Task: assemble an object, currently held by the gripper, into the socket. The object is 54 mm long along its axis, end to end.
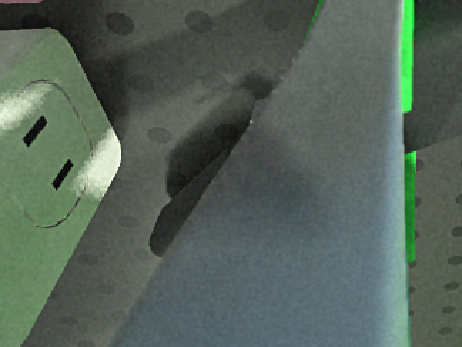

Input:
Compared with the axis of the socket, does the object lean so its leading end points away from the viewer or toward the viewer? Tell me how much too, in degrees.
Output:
away, 16°
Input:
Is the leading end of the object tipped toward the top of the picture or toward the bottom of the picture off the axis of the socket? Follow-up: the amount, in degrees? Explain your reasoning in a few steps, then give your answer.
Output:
Leading end at (270, 134)
30 mm back along its center line: (398, 85)
If it were straight, that would be at (408, 121)
The difference has a component of 35.7 px toward the top of the picture
At about 4.72 px/mm, that's 35.7 / 4.72 = 7.6 mm
Its tail end leans asin(7.6 / 30) = 15° that way, so its leading end points toward the bottom of the picture
Final answer: down, 15°
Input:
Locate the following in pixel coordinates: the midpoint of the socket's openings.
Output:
(49, 153)
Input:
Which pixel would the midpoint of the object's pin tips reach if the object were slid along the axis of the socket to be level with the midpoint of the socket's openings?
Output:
(49, 153)
